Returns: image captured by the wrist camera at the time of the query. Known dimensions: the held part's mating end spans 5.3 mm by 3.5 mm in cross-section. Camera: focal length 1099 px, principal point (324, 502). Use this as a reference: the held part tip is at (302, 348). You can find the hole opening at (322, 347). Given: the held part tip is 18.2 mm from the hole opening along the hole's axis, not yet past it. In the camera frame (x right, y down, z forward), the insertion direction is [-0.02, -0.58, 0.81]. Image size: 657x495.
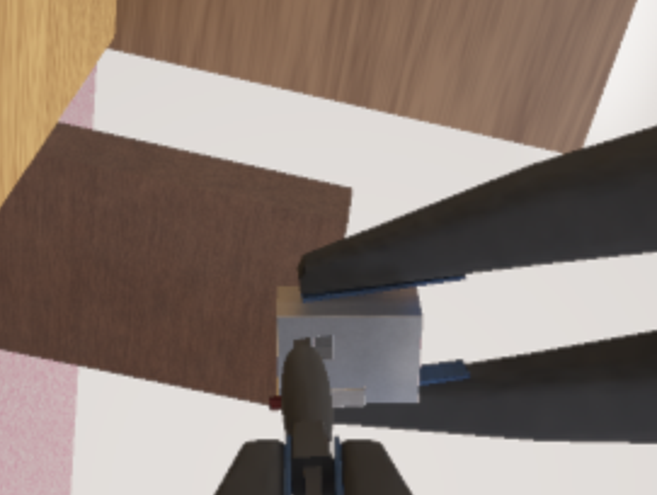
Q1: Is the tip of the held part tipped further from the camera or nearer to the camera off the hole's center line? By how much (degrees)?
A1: 0°
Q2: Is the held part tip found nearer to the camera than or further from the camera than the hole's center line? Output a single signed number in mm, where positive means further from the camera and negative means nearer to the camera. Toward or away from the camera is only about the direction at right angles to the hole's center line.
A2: -9.4
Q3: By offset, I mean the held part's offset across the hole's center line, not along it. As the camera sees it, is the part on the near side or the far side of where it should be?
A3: the near side
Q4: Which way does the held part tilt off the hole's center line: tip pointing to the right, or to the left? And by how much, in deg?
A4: left, 2°
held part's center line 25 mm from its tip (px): (307, 412)
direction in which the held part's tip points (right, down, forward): [-0.05, -0.58, 0.81]
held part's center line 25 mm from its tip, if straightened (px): (302, 412)
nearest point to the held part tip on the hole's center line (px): (324, 388)
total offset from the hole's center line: 10.4 mm
